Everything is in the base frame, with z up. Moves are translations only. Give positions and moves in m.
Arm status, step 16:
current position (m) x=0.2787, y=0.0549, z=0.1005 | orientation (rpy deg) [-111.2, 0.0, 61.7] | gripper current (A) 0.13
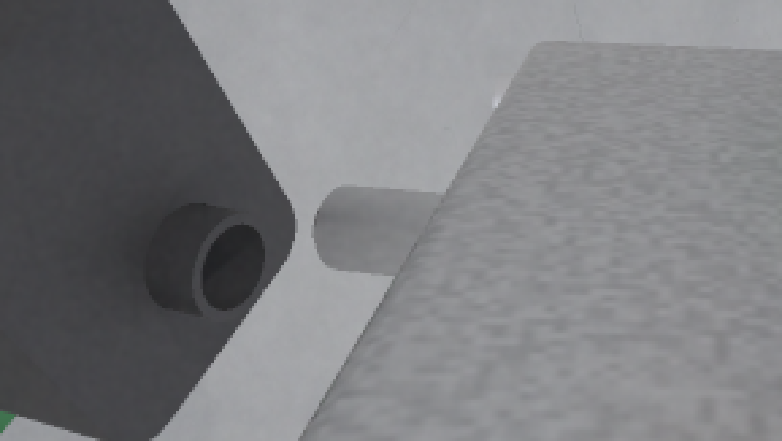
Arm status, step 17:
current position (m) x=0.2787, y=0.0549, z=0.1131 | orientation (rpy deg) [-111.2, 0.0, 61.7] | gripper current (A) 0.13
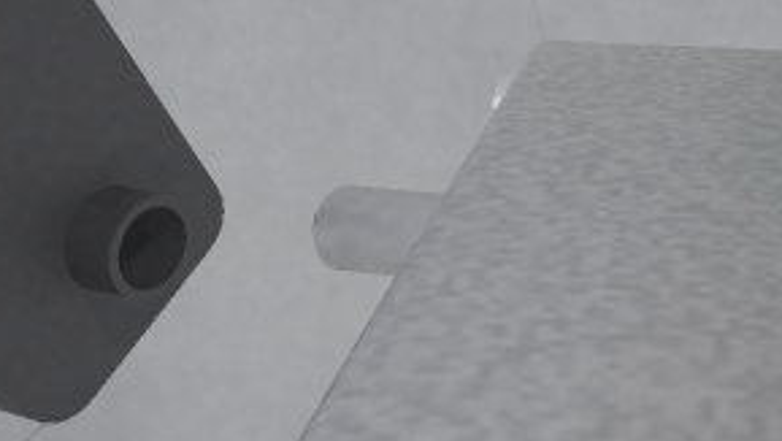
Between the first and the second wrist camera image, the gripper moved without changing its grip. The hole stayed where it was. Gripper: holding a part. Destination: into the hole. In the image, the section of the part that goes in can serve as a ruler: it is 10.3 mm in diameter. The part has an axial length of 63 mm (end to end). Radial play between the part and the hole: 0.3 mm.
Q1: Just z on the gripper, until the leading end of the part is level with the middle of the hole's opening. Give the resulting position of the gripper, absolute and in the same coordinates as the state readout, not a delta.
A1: x=0.2787, y=0.0549, z=0.0883
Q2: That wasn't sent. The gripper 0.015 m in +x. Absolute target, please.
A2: x=0.2937, y=0.0549, z=0.1131
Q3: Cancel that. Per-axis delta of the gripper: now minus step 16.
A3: x=0.0000, y=0.0000, z=0.0126
